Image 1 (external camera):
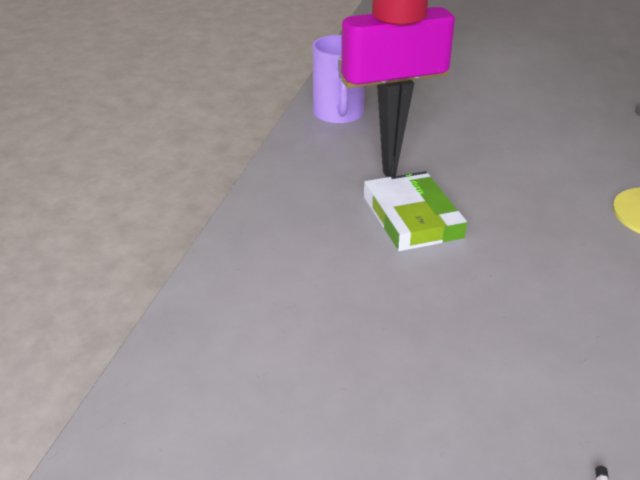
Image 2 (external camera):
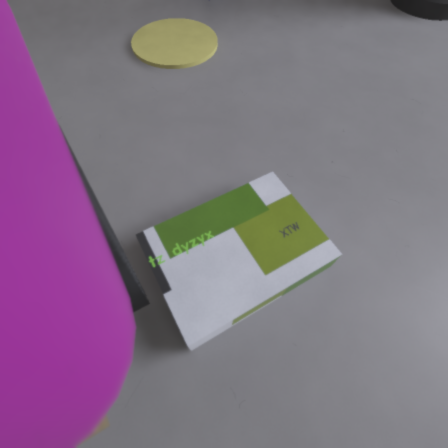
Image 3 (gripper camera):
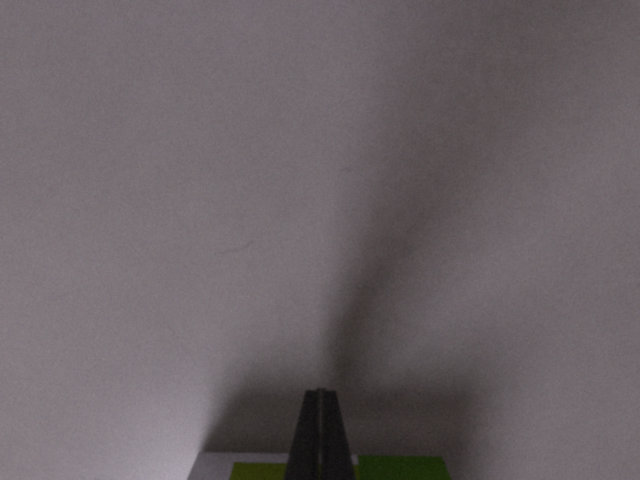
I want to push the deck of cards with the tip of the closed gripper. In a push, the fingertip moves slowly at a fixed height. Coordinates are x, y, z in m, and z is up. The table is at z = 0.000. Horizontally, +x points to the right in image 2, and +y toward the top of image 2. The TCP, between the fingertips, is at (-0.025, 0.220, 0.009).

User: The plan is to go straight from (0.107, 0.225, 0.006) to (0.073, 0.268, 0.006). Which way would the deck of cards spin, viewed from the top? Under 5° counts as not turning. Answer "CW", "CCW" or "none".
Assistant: CCW
